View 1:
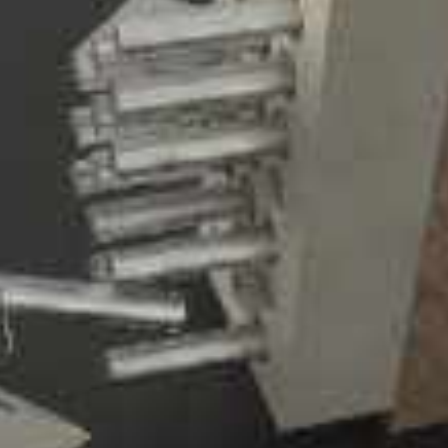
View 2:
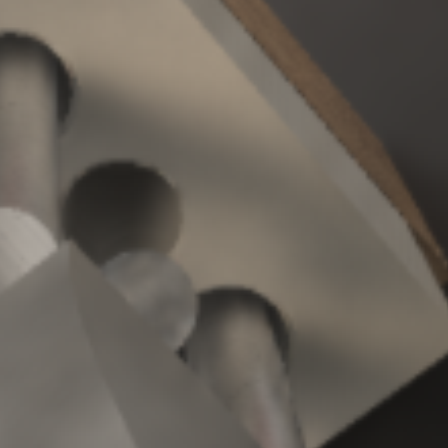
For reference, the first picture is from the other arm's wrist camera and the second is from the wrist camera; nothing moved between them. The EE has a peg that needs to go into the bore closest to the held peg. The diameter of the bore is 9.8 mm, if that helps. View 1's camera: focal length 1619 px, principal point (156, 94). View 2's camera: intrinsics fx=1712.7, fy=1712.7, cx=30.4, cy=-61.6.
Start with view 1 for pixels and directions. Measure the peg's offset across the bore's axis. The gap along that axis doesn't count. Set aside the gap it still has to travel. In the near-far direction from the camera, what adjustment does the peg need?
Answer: Move it farther from the camera.
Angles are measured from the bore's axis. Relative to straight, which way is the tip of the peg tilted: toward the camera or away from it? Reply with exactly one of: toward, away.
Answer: away
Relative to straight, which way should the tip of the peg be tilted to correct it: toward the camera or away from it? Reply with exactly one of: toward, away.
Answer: toward
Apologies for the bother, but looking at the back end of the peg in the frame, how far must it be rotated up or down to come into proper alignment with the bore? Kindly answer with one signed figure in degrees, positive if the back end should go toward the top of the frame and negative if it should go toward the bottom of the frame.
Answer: -14.7°
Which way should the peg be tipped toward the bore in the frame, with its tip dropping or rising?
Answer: rising
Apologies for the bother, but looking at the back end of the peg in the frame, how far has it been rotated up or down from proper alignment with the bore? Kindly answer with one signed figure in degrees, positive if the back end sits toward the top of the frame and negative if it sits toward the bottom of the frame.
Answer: +14.7°
